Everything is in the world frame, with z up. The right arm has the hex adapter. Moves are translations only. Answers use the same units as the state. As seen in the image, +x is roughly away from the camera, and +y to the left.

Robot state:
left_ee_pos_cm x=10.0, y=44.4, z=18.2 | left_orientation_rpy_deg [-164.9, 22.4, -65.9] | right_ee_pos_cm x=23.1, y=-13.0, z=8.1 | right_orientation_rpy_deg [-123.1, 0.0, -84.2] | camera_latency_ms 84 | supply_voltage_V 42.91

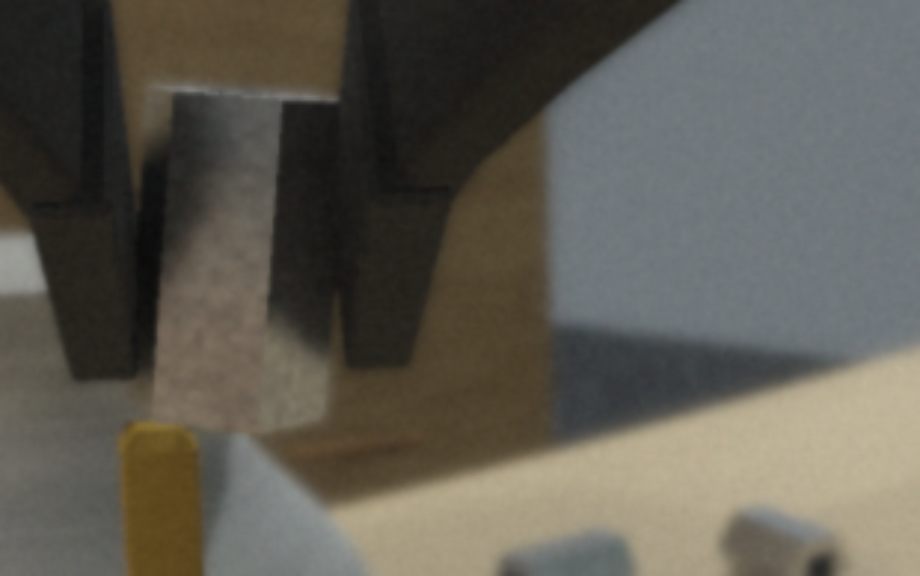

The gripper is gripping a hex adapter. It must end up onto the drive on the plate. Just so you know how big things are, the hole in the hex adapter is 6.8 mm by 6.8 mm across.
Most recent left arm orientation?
[-164.9, 22.4, -65.9]
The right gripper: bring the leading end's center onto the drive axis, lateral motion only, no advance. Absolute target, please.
x=24.3, y=-12.3, z=8.1
